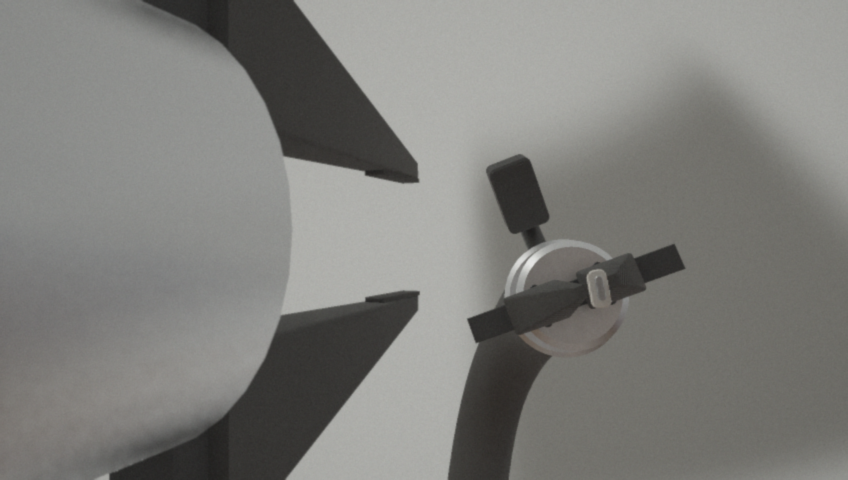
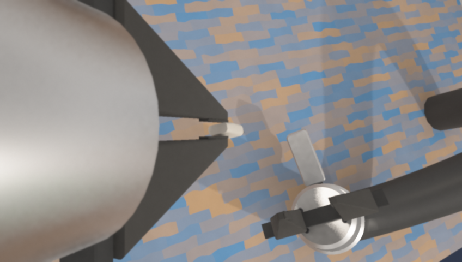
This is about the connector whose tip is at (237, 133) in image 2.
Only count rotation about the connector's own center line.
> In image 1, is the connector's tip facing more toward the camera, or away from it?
Toward
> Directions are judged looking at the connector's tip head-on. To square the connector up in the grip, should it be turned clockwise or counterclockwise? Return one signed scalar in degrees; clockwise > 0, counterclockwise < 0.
-11
